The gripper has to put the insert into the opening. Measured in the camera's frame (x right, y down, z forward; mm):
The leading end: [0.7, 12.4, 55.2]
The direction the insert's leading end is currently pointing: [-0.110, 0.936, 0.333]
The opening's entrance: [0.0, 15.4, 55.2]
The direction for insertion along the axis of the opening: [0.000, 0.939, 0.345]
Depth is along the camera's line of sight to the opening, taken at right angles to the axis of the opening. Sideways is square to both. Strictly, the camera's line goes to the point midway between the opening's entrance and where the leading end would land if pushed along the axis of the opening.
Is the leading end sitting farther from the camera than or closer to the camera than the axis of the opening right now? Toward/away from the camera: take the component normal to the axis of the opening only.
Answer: Farther
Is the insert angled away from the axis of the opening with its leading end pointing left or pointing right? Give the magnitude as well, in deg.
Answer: Left, 6°
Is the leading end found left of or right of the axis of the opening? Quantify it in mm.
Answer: Right, 0.7 mm
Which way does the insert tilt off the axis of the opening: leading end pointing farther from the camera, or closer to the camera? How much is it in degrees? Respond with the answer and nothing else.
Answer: Closer, 1°
